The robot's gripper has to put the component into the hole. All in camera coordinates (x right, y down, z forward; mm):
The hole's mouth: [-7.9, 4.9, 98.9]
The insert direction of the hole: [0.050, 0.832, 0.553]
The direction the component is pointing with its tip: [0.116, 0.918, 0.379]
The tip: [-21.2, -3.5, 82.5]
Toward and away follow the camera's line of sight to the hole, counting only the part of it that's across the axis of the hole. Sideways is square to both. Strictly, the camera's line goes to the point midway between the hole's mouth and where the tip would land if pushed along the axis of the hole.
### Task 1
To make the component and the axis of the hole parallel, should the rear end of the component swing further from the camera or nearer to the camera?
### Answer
nearer
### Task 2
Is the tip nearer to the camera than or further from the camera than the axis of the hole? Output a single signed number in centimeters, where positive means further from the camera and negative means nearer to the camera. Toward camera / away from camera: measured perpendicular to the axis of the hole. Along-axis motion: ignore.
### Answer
-0.60
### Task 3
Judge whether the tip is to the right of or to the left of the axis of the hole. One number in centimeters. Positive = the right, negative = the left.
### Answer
-1.41
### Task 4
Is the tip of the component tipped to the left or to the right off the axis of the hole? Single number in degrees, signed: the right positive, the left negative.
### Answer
1
